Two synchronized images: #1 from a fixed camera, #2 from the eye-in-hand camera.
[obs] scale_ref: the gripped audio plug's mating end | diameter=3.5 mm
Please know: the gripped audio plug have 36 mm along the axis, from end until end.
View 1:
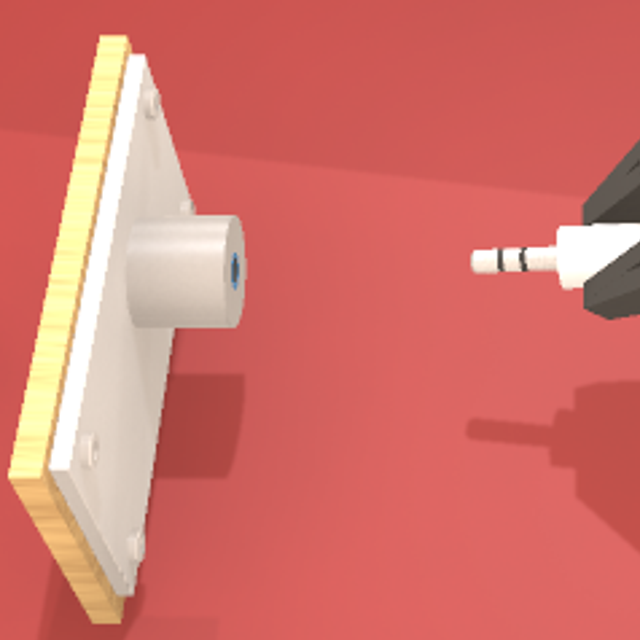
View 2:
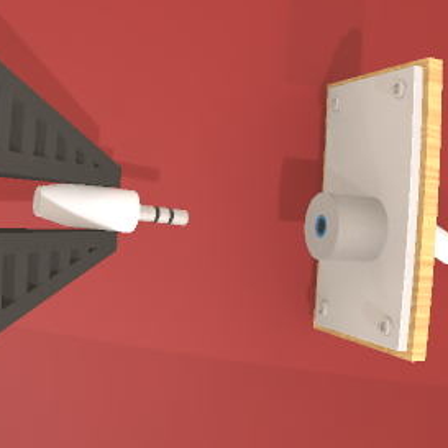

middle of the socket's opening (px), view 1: (235, 271)
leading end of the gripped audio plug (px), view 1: (472, 261)
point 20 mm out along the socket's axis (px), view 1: (362, 269)
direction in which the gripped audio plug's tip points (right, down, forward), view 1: [-0.97, 0.07, 0.22]
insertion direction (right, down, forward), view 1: [-1.00, 0.02, 0.06]
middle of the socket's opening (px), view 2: (321, 226)
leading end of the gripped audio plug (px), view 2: (186, 218)
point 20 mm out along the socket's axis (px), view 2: (250, 222)
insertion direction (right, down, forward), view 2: [0.93, 0.04, 0.36]
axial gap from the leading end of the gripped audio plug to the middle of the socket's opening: 37.1 mm
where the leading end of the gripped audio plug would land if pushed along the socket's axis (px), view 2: (325, 226)
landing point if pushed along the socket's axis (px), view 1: (232, 264)
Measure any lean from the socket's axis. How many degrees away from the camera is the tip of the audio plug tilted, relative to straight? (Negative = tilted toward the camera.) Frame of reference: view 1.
9°
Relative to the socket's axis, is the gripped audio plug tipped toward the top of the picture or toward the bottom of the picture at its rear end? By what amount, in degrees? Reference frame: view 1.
2° up
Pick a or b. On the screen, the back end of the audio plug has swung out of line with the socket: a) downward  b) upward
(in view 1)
b
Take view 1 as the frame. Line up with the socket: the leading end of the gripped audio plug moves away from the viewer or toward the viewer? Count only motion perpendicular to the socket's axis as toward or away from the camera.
away
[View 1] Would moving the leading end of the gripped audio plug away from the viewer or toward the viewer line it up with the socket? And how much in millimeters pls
1.8 mm away
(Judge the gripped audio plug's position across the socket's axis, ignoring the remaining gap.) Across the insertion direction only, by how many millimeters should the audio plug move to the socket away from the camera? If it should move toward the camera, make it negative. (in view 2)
+2.1 mm
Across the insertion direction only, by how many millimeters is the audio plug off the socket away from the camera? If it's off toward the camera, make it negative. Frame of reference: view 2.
-2.1 mm
